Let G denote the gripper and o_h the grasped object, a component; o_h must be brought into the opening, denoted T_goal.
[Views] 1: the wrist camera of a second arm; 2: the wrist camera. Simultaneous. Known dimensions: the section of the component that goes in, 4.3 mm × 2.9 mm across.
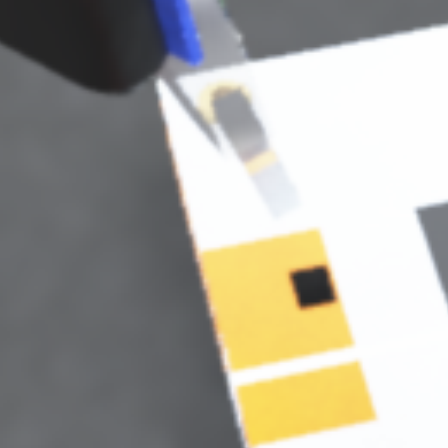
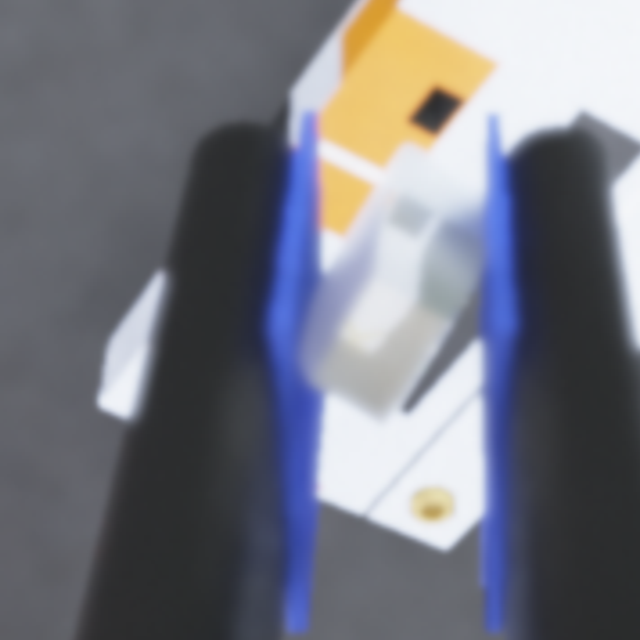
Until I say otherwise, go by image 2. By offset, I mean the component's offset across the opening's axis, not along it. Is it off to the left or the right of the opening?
left

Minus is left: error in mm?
-2 mm

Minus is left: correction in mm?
2 mm

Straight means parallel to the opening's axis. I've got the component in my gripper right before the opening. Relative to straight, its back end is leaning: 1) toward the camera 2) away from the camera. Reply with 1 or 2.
1

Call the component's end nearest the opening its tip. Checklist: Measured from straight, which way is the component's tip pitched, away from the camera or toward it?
The tip is pitched 28° away from the camera.

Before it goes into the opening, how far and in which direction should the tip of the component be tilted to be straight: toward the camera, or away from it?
28° toward the camera

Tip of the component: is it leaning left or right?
Right.

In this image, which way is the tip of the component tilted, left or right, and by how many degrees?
Right, 3 degrees

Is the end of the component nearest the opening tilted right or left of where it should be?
right

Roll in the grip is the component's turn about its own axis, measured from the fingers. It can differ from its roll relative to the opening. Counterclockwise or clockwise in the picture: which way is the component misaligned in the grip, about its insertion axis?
clockwise

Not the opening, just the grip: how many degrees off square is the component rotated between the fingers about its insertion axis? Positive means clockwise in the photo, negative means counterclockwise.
31°
